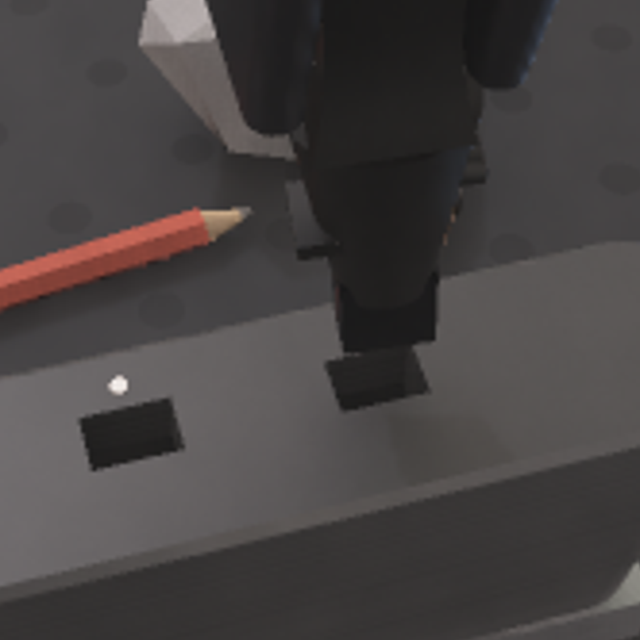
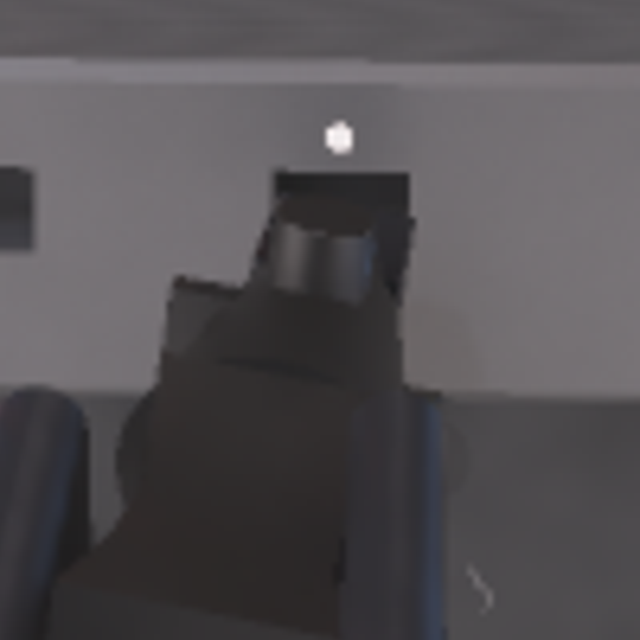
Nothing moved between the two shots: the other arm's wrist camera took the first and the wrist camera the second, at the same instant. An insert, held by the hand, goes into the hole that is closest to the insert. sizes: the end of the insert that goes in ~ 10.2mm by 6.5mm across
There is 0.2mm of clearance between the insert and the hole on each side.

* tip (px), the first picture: [384, 325]
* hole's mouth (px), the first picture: [376, 376]
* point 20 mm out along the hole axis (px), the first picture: [395, 280]
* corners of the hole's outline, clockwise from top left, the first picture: [323, 362], [411, 341], [431, 391], [341, 412]
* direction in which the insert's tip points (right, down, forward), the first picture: [0.10, 0.54, 0.83]
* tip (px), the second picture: [341, 244]
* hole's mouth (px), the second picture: [340, 214]
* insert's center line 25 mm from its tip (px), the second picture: [292, 396]
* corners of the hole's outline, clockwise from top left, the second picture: [270, 170], [409, 172], [409, 258], [271, 256]
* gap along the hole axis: 8.6 mm
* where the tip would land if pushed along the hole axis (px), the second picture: [345, 195]
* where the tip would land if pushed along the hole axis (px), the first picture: [376, 364]

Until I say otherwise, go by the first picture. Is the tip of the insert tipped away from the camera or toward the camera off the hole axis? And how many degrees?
0°

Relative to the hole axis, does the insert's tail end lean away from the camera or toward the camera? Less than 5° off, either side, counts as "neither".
neither

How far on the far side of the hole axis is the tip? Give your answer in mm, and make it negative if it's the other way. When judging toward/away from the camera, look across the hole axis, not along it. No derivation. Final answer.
+1.6

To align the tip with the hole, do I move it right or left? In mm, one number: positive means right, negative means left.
+0.3

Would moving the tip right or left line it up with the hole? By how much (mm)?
0.3 mm right

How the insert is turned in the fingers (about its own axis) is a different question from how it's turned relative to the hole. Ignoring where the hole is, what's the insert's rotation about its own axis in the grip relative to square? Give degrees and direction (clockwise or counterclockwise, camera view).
8° clockwise

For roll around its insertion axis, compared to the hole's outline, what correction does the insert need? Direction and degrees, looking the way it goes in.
Counterclockwise 8°

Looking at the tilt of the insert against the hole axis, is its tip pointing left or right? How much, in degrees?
6° right

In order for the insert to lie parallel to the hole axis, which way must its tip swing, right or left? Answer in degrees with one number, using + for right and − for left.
-6

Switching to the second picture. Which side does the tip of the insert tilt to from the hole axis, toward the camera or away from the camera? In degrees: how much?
3° away

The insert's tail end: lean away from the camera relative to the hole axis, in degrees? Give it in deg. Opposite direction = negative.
-3
